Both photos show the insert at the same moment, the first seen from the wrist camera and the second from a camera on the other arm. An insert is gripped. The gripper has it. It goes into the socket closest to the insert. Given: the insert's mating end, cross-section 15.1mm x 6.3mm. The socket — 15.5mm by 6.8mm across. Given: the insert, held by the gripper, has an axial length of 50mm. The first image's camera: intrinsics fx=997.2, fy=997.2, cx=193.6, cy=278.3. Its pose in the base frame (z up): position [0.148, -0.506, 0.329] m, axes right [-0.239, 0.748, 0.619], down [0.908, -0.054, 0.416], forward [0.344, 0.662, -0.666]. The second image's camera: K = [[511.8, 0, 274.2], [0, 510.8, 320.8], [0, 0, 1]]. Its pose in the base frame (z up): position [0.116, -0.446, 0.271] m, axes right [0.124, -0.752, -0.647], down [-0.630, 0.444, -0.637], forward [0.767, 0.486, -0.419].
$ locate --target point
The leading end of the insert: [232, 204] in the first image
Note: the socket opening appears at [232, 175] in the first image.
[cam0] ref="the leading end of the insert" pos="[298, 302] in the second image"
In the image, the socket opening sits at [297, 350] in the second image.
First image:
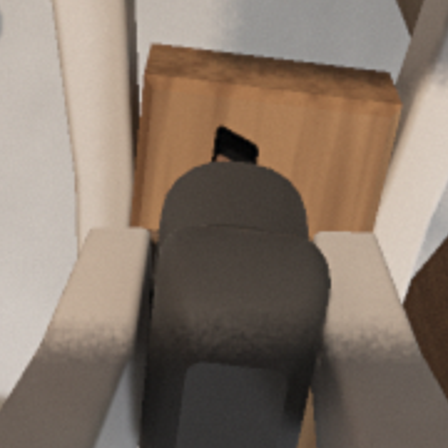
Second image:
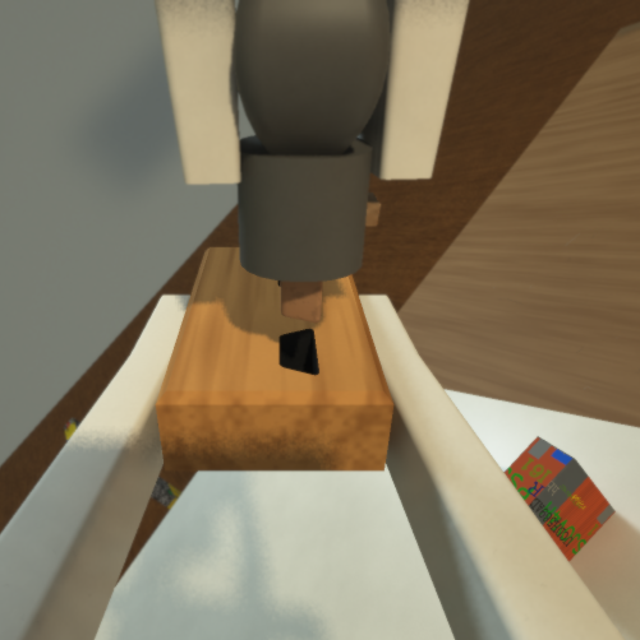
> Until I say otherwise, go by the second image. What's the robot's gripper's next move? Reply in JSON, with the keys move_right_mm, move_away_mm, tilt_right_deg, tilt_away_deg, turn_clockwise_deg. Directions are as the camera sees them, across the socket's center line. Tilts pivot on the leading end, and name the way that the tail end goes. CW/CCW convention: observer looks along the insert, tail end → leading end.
{"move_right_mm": 0.0, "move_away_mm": 0.0, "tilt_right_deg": 0, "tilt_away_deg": 0, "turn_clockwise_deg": 0}
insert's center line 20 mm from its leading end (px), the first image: [230, 276]
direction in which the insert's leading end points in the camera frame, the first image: [0.04, -0.51, 0.86]
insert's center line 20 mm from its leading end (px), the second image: [302, 184]
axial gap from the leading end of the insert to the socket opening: 9.6 mm
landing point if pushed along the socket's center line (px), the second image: [297, 350]
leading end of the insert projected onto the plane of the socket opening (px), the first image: [232, 175]

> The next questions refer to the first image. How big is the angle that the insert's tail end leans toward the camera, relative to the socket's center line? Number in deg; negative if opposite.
0
